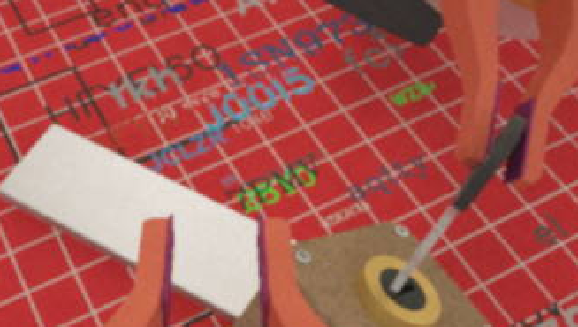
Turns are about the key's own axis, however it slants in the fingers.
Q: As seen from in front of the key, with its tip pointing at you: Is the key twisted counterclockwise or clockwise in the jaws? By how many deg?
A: counterclockwise, 25°
